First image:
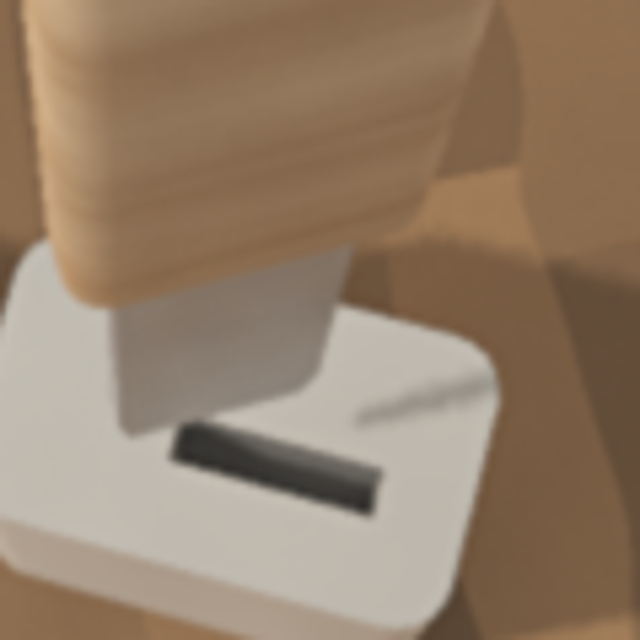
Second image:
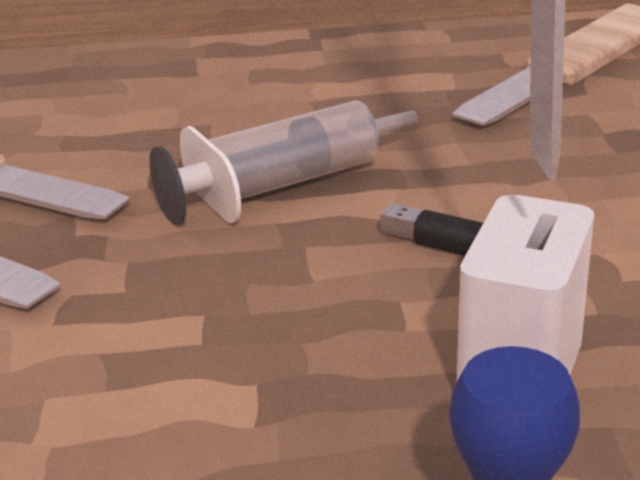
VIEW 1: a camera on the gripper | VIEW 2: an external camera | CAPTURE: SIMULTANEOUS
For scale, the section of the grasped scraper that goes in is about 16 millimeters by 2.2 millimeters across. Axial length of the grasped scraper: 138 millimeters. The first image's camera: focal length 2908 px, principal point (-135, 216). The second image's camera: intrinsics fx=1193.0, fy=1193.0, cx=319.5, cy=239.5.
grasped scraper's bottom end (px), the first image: (212, 409)
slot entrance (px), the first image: (276, 465)
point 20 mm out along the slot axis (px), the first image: (284, 426)
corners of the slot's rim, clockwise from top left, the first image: (180, 412), (386, 469), (373, 519), (166, 461)
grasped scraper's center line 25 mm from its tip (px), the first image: (221, 334)
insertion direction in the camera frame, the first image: [0.10, 0.24, 0.97]
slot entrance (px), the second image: (542, 231)
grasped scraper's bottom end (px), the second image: (543, 168)
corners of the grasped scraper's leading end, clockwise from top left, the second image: (532, 156), (536, 155), (555, 180), (551, 181)
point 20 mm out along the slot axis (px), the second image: (547, 160)
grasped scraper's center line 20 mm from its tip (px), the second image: (545, 91)
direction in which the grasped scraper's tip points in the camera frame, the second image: [0.07, 0.87, 0.49]
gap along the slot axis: 21 mm
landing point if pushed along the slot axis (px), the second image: (538, 242)
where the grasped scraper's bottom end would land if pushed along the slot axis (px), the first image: (209, 451)

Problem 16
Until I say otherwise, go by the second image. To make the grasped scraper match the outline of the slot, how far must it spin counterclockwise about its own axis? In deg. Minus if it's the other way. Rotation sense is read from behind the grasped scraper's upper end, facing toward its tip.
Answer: -31

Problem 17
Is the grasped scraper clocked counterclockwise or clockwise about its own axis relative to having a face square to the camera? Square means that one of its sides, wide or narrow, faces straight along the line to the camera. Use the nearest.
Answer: counterclockwise

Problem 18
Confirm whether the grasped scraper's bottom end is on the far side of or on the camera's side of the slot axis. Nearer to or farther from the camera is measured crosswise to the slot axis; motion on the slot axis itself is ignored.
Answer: camera's side

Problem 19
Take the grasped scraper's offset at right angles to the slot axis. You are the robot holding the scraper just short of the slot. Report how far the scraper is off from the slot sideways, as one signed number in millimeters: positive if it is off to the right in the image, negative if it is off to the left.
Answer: -1 mm

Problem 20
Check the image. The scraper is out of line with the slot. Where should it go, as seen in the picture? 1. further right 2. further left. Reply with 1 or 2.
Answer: 1
